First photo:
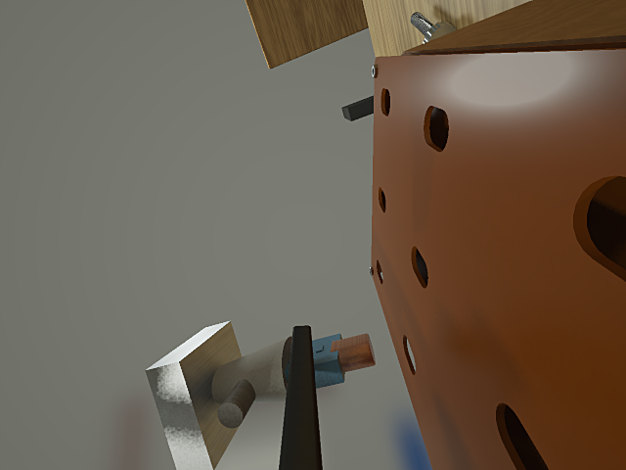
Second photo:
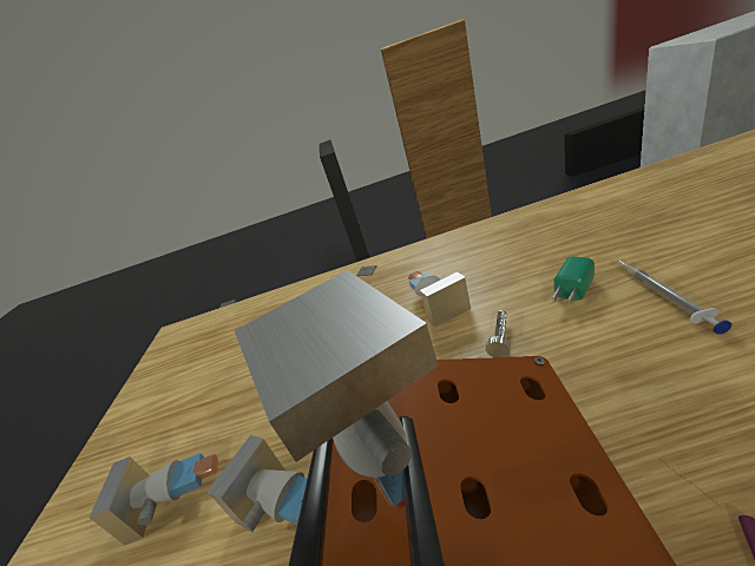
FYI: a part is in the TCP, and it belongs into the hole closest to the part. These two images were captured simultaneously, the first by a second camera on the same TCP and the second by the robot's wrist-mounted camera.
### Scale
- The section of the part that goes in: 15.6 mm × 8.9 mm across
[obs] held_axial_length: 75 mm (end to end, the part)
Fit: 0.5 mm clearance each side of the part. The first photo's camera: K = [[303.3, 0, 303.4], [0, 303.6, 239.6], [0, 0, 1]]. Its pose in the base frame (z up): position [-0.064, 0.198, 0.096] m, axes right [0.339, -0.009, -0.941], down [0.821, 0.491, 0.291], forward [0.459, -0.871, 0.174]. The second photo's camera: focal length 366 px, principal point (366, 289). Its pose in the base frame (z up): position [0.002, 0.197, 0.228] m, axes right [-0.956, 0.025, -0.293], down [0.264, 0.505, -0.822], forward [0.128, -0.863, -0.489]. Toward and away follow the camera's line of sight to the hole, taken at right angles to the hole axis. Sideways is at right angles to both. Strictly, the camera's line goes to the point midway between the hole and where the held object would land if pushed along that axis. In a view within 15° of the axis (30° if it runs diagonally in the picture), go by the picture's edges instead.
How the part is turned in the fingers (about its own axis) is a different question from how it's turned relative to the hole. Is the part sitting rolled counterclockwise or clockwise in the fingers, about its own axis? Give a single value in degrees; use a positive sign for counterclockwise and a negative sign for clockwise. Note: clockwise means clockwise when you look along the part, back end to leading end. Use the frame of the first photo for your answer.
28.8
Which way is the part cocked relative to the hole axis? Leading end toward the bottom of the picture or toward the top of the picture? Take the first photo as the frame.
Up
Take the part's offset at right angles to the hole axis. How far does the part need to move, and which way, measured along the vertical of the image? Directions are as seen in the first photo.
3.0 mm toward the bottom
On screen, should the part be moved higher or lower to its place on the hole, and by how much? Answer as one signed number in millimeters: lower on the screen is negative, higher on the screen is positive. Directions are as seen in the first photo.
-3.0 mm
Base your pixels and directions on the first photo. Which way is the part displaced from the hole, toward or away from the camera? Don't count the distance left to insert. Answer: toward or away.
toward
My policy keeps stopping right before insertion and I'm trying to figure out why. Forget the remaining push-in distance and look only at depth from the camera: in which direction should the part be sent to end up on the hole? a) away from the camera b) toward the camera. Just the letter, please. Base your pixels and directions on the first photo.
a
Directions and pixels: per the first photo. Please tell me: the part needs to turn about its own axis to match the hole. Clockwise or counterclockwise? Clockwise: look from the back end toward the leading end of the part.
Clockwise
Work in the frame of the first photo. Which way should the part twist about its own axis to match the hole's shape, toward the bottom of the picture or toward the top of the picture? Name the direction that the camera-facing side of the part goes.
Down
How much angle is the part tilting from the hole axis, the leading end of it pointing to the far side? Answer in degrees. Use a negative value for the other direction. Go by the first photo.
-11.5
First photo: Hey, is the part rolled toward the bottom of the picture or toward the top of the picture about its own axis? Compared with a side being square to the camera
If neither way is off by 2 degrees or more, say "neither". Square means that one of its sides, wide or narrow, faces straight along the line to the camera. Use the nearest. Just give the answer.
Down
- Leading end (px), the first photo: (371, 348)
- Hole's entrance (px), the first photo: (408, 354)
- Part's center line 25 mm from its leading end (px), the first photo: (307, 363)
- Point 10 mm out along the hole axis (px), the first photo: (383, 356)
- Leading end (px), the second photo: (393, 488)
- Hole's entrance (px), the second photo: (364, 499)
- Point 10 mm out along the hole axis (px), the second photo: (362, 485)
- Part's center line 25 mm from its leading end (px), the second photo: (373, 445)
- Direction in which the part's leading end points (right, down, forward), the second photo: [0.30, 0.82, 0.49]
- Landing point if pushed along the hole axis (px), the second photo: (394, 513)
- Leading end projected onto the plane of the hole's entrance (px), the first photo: (415, 345)
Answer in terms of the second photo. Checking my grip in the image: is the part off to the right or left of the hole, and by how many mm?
Right, 11.3 mm
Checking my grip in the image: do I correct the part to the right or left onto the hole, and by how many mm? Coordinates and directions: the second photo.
Left, 11.3 mm
